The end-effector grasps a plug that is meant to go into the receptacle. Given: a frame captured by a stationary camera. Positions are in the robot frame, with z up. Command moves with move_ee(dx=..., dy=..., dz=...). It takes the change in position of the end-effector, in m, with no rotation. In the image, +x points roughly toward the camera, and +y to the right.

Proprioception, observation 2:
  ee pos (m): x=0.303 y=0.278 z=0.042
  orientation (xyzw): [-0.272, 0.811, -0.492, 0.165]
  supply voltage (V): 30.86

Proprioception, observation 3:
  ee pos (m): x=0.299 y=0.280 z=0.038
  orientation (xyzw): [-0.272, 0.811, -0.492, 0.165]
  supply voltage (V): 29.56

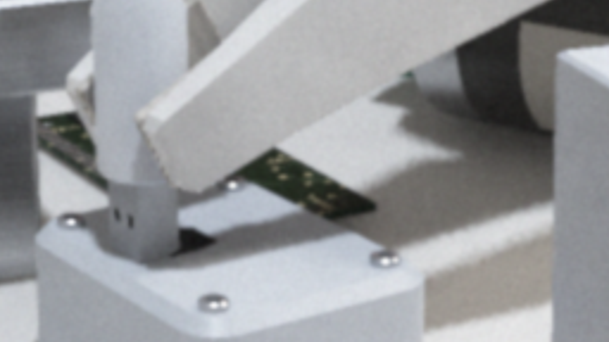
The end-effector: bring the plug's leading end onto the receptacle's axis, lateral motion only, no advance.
move_ee(dx=-0.005, dy=0.004, dz=0.000)
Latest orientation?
[-0.272, 0.811, -0.492, 0.165]
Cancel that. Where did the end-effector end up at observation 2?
x=0.303 y=0.278 z=0.042
